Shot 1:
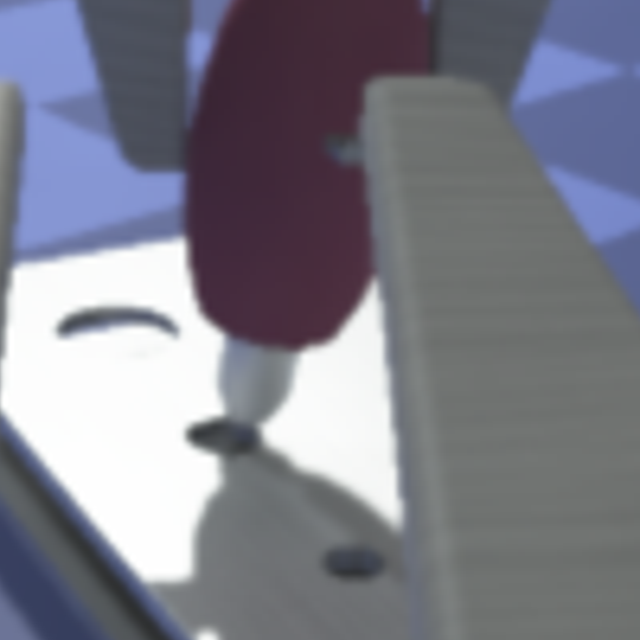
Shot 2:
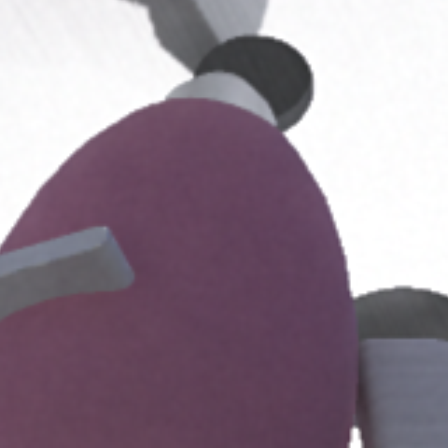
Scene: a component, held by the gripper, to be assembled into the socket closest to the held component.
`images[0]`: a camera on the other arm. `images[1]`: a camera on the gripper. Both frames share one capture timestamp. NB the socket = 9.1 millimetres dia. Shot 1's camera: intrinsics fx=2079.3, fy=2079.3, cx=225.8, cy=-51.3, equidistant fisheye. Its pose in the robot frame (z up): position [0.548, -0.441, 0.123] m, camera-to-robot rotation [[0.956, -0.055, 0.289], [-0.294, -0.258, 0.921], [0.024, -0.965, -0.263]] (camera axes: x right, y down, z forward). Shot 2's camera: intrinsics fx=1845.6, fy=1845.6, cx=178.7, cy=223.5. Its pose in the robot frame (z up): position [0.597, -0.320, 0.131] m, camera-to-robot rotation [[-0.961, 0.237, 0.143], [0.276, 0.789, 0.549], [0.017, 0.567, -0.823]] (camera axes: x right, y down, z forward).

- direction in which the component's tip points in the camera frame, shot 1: [-0.18, 0.96, 0.23]
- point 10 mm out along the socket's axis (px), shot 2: (260, 162)
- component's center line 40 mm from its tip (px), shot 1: (320, 63)
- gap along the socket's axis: 3.0 mm
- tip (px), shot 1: (247, 414)
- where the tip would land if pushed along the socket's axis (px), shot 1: (246, 438)

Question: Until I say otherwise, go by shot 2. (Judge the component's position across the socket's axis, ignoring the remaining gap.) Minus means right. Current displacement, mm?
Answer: 2.4 mm

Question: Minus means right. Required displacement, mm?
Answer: -2.4 mm
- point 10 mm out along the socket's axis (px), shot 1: (225, 353)
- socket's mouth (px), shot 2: (253, 88)
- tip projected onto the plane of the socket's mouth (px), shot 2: (219, 83)
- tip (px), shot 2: (221, 104)

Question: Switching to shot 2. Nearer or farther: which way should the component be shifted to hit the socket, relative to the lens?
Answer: Farther
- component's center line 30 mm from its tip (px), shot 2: (157, 376)

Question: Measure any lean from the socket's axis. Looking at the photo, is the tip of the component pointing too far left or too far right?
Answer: It's pointing too far right.
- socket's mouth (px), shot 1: (223, 436)
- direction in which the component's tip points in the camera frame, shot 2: [0.14, -0.58, 0.80]

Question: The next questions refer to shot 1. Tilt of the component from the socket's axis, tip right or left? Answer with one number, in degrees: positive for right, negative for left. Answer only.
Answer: -9.1

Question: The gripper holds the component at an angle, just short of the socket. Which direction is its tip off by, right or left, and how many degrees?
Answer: Left, 9.1 degrees

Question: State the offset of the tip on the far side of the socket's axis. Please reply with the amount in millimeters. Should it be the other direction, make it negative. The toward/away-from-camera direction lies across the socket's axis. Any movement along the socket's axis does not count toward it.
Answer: -0.4

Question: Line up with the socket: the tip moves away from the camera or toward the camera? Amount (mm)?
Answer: away, 0.4 mm
